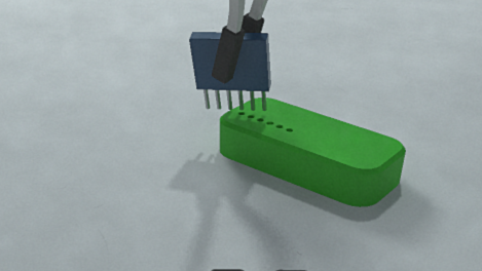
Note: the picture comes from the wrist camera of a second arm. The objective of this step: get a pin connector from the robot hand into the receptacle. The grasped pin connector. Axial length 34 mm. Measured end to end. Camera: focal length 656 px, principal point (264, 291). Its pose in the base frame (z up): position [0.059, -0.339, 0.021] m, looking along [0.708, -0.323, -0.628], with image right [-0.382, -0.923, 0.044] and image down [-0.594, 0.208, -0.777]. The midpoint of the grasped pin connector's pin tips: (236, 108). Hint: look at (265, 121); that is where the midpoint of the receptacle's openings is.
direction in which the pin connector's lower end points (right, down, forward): [0.06, 0.66, 0.75]
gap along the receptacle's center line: 1.3 mm
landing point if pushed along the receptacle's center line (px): (236, 111)
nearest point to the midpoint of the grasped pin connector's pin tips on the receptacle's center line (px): (265, 118)

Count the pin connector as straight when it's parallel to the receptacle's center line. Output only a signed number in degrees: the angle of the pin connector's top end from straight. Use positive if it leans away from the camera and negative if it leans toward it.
-9.7

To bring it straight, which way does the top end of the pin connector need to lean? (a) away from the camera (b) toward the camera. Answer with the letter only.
a

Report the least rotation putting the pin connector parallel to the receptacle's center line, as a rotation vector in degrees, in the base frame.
[9, 7, 0]

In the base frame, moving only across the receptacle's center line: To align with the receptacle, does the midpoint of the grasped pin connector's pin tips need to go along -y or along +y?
-y

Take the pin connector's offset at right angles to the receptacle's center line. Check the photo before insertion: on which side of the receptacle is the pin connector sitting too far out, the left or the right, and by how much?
The left, 12.8 mm

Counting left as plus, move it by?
-12.8 mm

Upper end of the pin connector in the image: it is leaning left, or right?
left

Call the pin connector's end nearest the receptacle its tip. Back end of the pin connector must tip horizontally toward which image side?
Right

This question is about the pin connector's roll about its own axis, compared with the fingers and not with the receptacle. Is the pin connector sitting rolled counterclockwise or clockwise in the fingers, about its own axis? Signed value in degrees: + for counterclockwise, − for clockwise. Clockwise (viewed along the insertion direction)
+21.8

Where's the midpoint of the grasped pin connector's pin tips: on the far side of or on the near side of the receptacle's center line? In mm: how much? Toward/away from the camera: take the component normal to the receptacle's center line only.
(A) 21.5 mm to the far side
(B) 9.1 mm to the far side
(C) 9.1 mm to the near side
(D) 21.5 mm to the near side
B

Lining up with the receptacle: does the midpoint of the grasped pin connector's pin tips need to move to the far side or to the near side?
near side

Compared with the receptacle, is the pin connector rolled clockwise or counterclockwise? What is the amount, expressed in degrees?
27.1° counterclockwise

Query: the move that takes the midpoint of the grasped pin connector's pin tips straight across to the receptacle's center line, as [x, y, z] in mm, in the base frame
[-13.3, -8.4, 0.0]
